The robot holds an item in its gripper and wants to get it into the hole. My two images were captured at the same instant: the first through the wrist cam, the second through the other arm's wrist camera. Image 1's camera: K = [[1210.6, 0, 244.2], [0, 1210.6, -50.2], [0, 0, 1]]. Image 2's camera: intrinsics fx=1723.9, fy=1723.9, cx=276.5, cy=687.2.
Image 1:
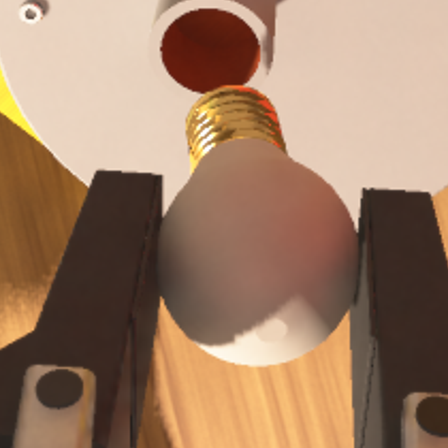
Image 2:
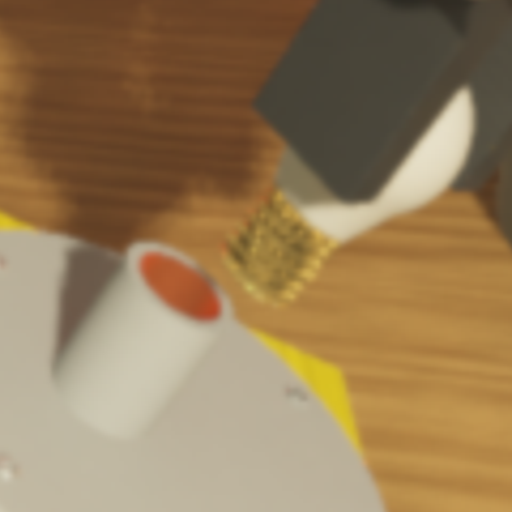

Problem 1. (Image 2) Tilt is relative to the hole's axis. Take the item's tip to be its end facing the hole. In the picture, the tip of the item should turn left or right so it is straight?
right

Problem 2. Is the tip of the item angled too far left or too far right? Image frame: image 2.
Too far left

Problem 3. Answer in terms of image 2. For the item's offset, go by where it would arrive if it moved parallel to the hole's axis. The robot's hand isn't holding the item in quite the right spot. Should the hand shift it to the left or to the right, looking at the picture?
It should shift it to the left.

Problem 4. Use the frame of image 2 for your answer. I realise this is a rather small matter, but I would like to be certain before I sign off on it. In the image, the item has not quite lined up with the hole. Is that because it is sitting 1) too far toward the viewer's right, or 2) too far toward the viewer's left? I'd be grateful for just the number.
1

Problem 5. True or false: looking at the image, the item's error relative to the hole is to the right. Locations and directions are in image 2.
True

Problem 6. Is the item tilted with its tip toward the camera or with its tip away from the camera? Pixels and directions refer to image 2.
It's tilted 9° with its tip toward the camera.
